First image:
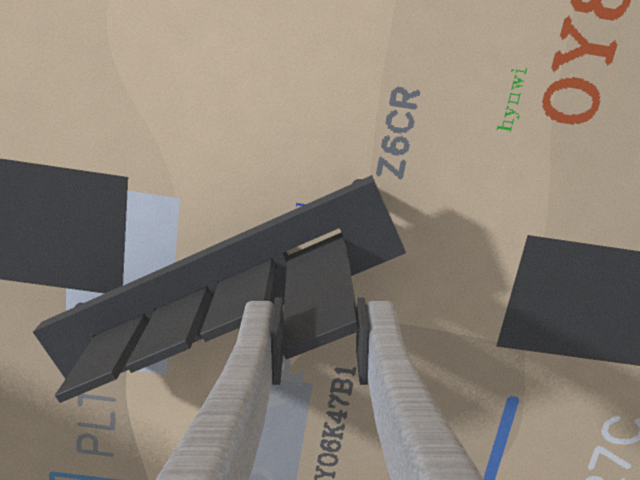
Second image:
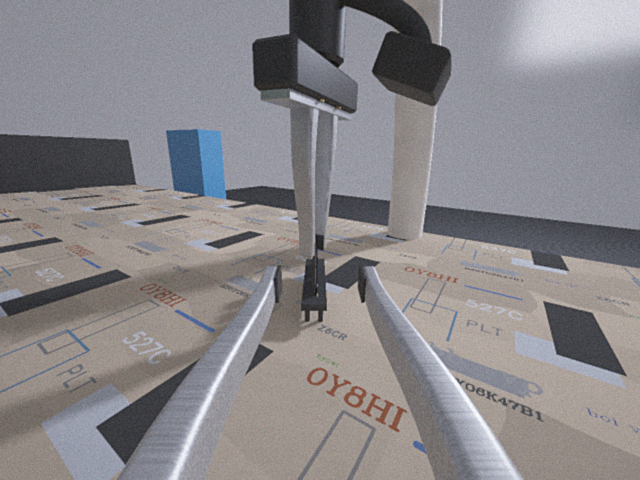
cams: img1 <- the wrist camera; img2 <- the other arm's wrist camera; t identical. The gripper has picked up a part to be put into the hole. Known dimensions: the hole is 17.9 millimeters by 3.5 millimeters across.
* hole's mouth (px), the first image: (313, 246)
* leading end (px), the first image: (316, 253)
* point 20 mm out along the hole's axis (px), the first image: (312, 274)
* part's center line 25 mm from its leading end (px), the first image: (318, 289)
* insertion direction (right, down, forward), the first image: [0.00, -0.35, 0.94]
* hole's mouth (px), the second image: (315, 291)
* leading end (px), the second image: (313, 291)
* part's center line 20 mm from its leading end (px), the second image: (313, 272)
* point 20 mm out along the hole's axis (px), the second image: (316, 273)
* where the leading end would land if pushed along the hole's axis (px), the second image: (313, 291)
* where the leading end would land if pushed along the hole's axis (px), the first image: (316, 252)

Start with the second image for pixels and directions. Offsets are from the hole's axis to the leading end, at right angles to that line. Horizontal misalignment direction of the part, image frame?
left

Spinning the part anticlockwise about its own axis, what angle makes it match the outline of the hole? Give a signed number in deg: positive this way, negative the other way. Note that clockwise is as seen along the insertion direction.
+1

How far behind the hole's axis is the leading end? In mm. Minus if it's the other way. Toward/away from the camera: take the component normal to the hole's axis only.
0.0

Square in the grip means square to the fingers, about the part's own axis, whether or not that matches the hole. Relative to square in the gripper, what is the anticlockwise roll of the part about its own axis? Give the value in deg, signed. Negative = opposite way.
+23

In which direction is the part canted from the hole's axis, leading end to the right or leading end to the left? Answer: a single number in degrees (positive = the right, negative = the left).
0

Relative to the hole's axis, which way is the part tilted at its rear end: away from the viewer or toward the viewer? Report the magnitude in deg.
1 degree toward

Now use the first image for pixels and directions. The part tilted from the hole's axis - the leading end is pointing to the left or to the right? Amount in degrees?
1 degree left
